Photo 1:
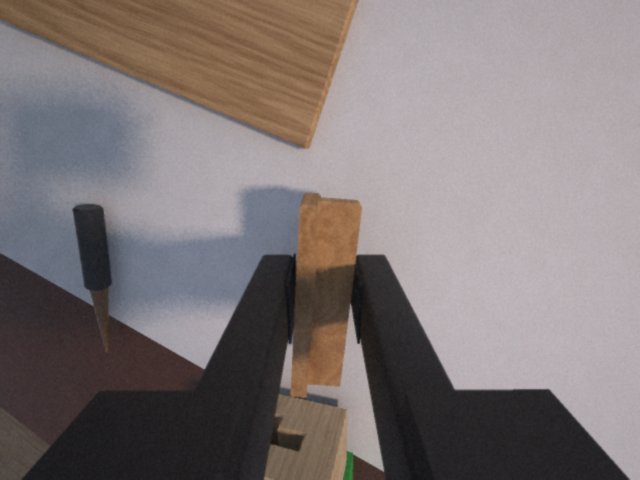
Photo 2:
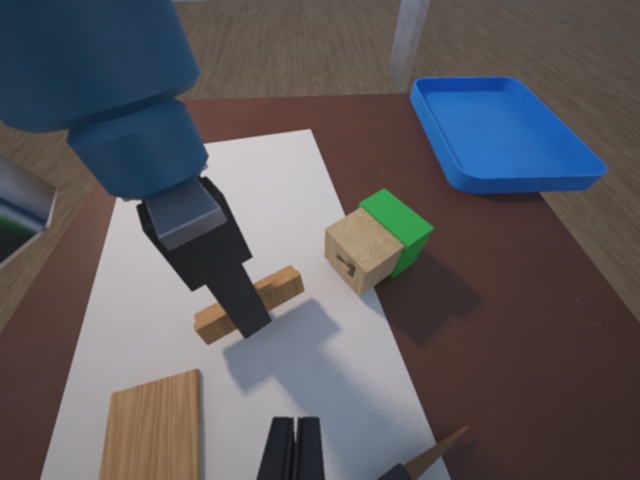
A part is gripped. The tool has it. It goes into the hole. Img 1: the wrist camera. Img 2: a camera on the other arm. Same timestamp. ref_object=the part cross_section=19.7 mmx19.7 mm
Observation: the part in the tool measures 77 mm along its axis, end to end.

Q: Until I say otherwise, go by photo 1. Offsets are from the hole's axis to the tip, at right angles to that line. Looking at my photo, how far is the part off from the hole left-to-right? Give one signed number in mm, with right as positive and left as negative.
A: +16.3 mm

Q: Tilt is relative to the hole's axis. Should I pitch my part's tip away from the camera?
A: No.

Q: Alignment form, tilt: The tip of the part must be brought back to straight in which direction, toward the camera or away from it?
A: The tip must be brought back 2° toward the camera.

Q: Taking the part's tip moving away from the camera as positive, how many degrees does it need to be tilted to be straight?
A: -2°

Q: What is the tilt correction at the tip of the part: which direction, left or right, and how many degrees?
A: Right, 4°

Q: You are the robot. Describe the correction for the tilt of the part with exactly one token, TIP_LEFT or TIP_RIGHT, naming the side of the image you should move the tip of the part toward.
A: TIP_RIGHT

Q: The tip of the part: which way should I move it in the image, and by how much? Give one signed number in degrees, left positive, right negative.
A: -4°

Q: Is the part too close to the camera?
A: Yes.

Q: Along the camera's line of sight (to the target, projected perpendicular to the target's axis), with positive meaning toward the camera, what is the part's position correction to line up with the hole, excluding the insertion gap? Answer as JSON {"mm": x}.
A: {"mm": -3.4}

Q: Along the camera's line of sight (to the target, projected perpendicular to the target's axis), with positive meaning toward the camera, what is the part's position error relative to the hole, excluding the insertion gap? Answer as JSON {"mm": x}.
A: {"mm": 3.4}

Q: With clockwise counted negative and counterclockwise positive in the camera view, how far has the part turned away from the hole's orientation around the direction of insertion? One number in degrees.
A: +15°
